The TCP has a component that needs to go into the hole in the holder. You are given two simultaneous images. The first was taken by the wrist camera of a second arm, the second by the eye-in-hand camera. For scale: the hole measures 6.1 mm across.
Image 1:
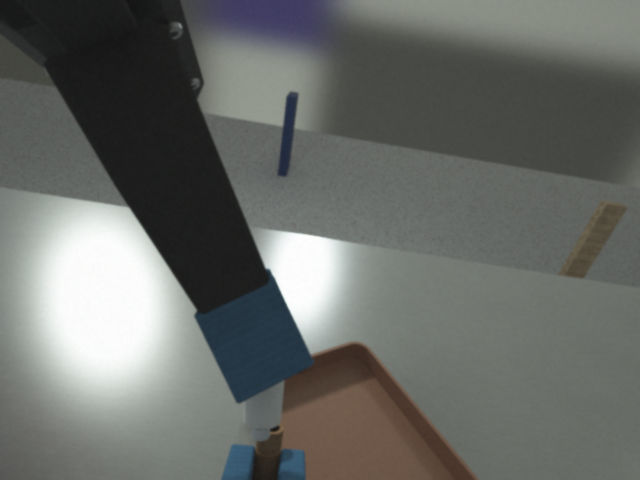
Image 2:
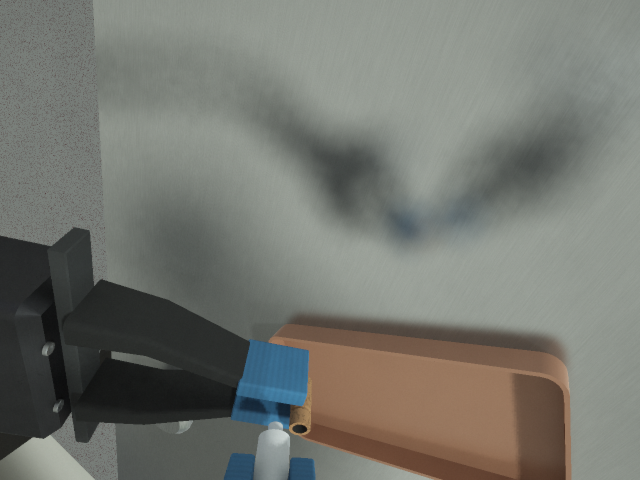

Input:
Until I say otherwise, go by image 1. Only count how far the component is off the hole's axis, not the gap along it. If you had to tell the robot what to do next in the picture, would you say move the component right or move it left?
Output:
I'd say move it right.
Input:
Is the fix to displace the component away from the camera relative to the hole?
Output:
Yes
